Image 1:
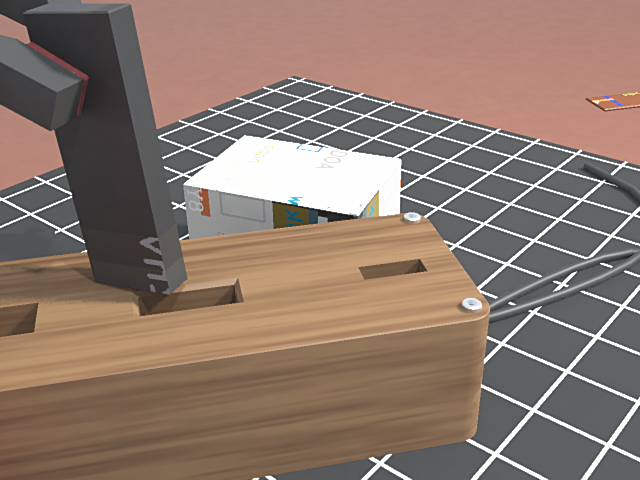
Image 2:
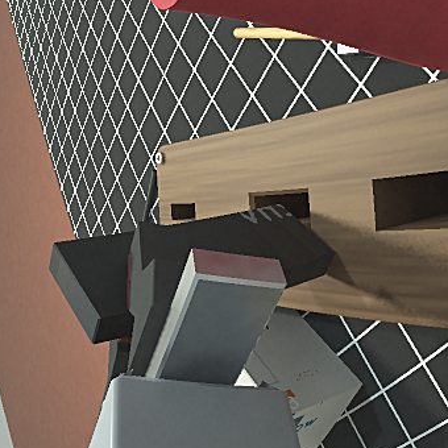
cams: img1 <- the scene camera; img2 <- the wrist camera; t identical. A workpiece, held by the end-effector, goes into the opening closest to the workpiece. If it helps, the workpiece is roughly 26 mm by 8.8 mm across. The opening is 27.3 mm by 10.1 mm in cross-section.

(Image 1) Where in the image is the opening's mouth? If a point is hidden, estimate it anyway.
x=187, y=296

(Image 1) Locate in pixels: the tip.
x=141, y=281

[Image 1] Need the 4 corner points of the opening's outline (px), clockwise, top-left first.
x=137, y=293, x=233, y=280, x=238, y=300, x=138, y=313

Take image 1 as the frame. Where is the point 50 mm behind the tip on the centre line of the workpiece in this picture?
x=101, y=114

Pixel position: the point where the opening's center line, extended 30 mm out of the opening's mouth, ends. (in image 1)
x=176, y=201

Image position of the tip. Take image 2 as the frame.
x=302, y=238

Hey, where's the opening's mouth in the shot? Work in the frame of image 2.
x=277, y=210

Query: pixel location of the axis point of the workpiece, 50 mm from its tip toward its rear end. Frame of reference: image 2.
x=168, y=272

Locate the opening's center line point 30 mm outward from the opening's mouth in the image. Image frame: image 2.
x=201, y=219

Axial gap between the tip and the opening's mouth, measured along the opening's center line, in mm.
1.3 mm

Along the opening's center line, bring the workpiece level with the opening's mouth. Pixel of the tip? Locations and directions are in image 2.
x=305, y=237

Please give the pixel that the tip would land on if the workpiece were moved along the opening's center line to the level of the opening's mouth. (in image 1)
x=141, y=285

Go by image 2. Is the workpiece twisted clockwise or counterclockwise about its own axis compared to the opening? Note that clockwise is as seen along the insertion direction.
clockwise

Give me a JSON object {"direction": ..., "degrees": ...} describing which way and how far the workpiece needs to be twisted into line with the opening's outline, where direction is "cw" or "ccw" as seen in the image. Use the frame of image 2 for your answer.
{"direction": "ccw", "degrees": 36}

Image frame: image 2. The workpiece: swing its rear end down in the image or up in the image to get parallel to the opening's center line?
up

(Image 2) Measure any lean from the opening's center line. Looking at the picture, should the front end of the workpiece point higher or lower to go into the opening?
lower

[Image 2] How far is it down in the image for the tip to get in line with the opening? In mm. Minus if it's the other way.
-10.2

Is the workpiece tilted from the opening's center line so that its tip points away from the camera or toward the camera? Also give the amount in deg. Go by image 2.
away, 4°

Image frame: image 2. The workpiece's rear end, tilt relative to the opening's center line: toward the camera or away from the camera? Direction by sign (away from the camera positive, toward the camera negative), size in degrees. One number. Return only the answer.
-4

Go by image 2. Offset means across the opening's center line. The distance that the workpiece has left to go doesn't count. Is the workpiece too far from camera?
No

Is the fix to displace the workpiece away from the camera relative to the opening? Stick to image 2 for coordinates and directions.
Yes

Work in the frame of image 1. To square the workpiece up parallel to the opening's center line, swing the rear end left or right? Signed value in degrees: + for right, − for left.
+4

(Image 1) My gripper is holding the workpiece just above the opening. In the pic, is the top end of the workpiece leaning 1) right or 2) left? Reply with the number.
2
